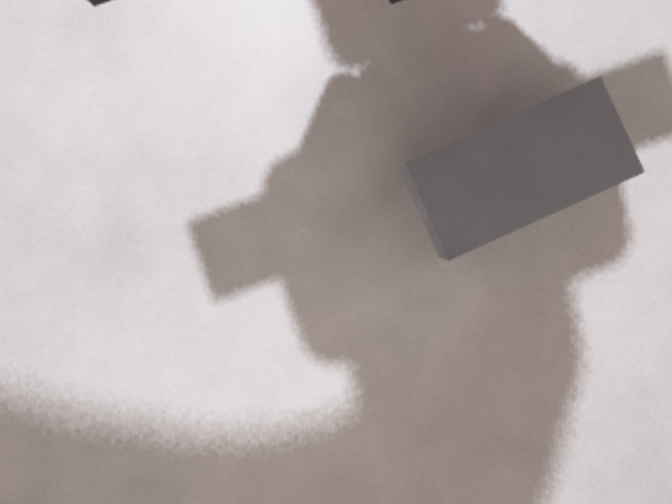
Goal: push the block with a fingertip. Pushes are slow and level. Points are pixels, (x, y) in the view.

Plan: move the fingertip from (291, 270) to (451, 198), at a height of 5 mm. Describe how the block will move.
It slides along with almost no turn.

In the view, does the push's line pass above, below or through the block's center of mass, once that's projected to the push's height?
Through it

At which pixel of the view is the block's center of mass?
(516, 170)
